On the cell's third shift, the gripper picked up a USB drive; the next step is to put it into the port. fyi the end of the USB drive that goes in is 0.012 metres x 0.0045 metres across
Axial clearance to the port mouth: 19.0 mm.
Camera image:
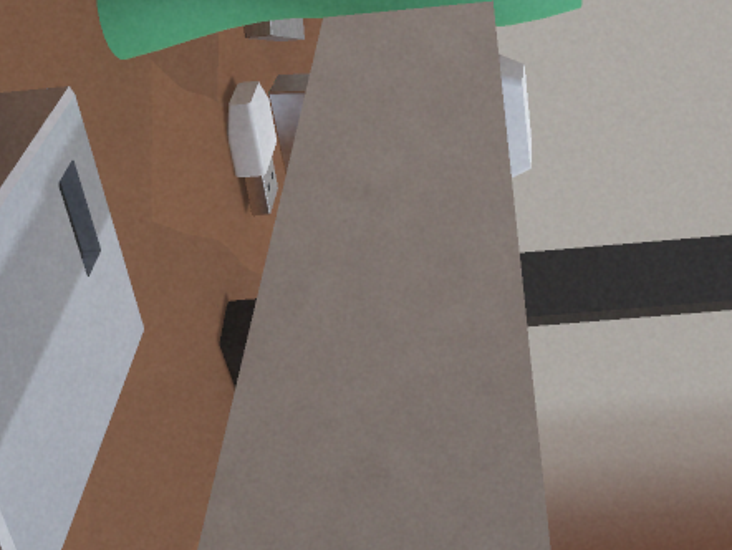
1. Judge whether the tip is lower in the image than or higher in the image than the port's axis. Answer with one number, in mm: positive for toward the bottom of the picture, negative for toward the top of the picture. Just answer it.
-8.3

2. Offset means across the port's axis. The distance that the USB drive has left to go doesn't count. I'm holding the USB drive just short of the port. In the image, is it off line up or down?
up

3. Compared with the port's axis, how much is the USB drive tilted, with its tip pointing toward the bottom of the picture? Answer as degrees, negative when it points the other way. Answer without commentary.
-3

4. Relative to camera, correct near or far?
Near

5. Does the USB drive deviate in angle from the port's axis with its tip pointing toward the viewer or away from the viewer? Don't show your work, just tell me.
away

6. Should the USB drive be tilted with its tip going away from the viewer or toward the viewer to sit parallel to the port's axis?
toward

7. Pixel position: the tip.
(281, 126)

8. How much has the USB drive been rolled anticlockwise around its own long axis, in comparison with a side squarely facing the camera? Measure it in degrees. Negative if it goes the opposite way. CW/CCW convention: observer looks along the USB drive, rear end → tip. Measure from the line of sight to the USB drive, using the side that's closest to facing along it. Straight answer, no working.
32

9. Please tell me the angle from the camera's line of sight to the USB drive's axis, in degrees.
72°

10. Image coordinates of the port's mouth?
(80, 218)

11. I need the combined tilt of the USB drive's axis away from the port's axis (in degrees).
6°
